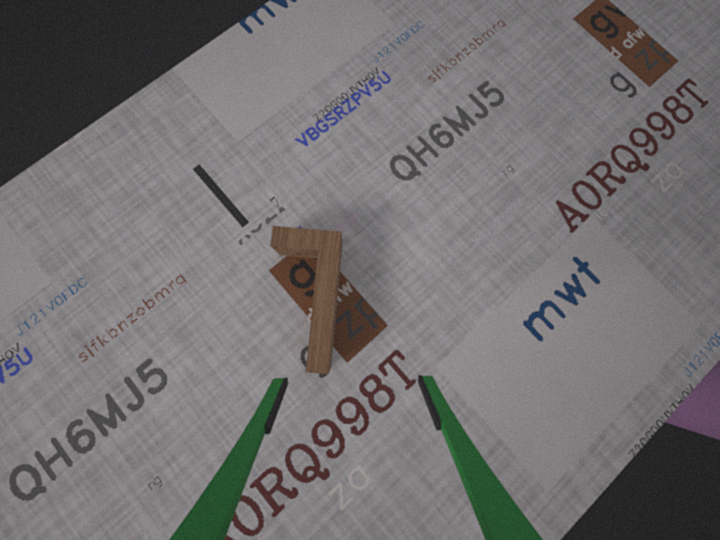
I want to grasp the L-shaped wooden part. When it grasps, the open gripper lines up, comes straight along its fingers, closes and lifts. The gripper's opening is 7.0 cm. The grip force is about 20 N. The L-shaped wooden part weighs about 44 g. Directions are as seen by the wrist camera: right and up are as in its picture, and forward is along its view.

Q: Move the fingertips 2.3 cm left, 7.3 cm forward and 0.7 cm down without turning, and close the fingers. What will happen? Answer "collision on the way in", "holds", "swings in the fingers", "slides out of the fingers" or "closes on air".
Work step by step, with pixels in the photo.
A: Open fingertips: [280, 356] and [371, 354]
Their height above the table: 1.2 cm
Way in: clear.
The fingers overlap it by 2.3 cm from their tips.
Width at the pads: 1.6 cm
Once gripped, the pads press on it head-on.
Weight: about 44 g
Center of mass: [318, 285]
The pads can hold that.
Answer: holds

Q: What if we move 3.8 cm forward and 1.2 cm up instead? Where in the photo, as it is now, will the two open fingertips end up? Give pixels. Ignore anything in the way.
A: [301, 342] and [407, 341]

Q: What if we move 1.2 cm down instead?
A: [288, 403] and [417, 400]
